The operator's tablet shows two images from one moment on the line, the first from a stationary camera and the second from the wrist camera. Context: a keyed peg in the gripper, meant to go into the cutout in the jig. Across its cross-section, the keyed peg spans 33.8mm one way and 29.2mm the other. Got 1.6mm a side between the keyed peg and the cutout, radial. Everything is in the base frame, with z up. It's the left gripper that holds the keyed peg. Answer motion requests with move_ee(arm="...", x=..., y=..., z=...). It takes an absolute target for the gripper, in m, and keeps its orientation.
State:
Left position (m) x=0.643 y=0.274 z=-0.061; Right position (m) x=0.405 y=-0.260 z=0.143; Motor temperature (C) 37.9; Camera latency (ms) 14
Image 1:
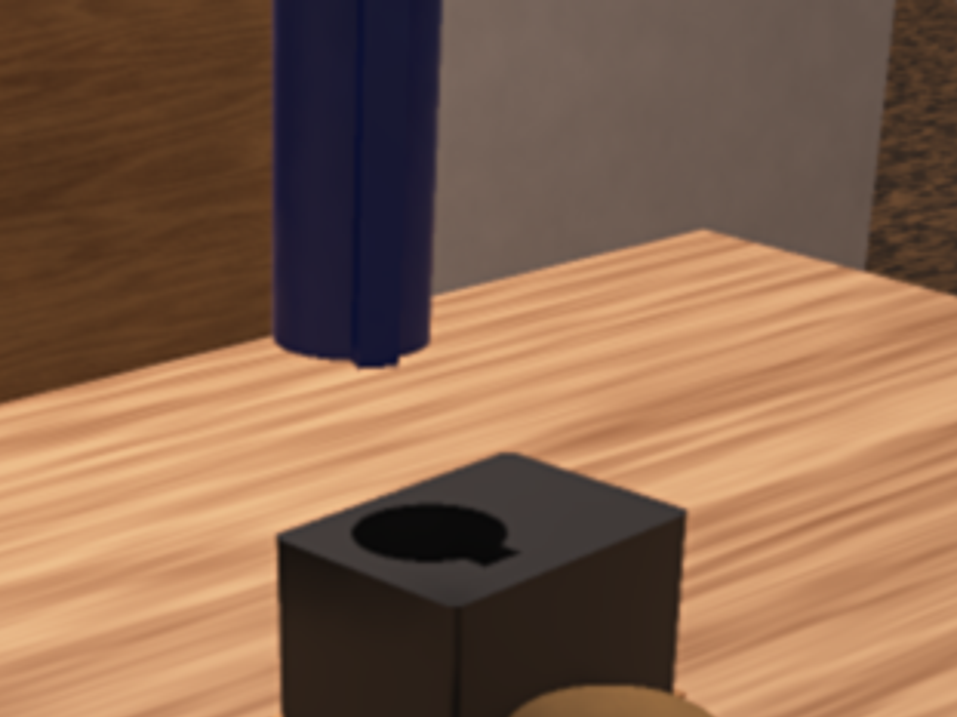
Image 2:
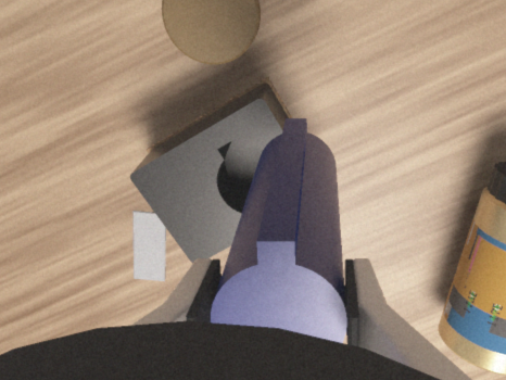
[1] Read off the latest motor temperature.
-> 37.9 C

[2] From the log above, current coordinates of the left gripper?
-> x=0.643 y=0.274 z=-0.061
